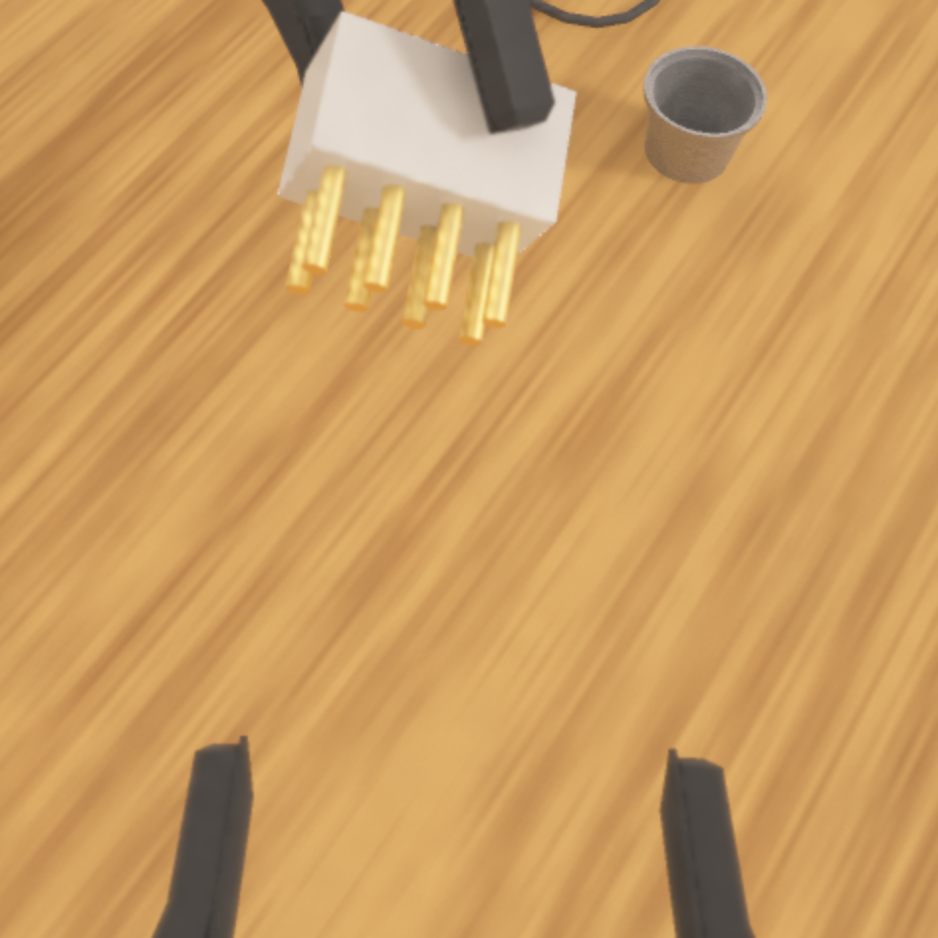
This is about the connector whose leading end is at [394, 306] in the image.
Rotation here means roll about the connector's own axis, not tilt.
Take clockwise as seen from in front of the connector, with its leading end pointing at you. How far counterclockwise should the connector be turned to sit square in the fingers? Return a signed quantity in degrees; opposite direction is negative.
-27

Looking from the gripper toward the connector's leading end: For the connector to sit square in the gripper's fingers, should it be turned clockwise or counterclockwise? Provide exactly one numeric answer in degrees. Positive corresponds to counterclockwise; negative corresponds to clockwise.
27

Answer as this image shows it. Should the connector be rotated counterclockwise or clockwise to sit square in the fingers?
Clockwise
